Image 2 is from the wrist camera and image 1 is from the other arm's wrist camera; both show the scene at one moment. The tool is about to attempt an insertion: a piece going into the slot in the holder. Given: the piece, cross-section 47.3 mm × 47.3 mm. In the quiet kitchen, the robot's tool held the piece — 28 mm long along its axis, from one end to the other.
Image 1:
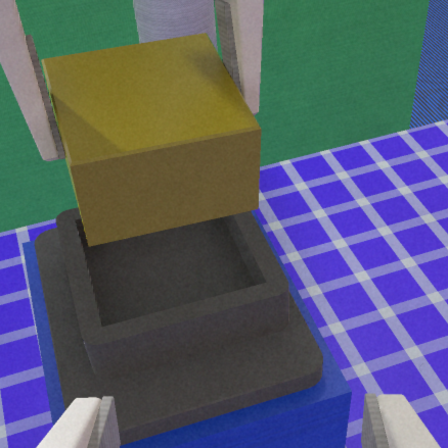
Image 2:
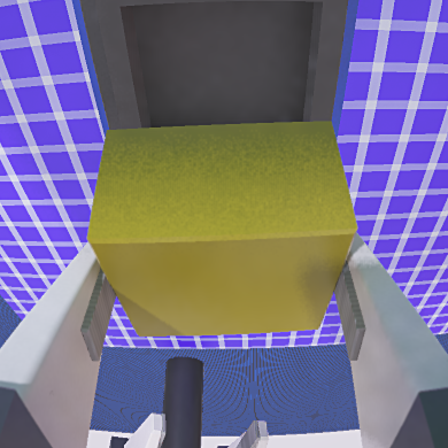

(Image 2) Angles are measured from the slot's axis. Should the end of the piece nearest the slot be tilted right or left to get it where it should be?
right
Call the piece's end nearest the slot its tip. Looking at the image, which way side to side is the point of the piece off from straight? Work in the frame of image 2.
Left
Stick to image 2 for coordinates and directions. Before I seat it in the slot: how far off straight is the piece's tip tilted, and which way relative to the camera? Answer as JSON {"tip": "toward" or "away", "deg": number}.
{"tip": "toward", "deg": 3.7}
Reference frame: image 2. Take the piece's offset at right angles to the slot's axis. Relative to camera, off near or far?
Far
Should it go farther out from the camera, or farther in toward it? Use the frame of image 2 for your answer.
Farther in toward the camera, 6.8 mm.
